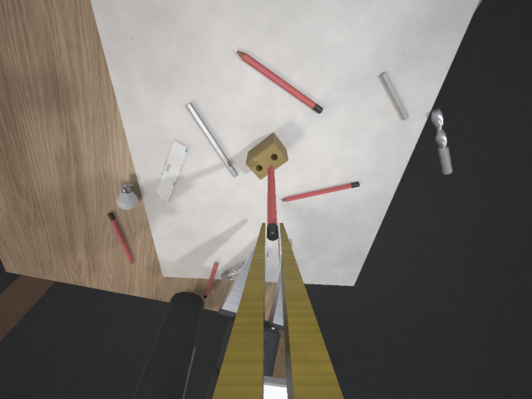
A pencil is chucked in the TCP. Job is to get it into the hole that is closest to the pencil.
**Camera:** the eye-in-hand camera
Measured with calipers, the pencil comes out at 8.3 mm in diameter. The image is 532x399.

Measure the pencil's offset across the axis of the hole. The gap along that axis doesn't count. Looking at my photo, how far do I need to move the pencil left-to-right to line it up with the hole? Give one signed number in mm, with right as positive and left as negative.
+4.3 mm
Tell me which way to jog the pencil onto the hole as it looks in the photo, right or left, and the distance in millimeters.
Right, 4.3 millimeters
